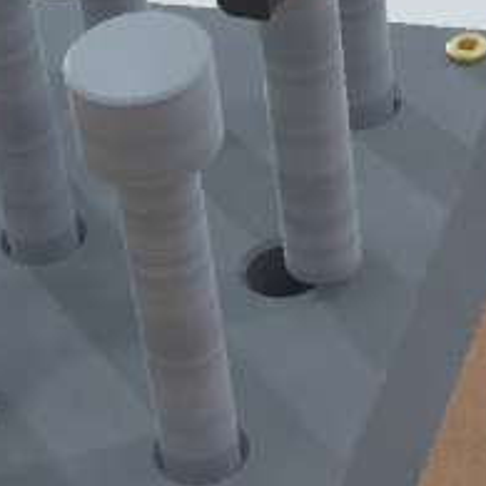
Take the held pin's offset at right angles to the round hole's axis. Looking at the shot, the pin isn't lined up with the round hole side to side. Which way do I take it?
Left

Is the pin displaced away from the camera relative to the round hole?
No

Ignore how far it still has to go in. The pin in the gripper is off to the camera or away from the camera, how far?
To the camera, 2.4 mm.

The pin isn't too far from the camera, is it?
No, it isn't.
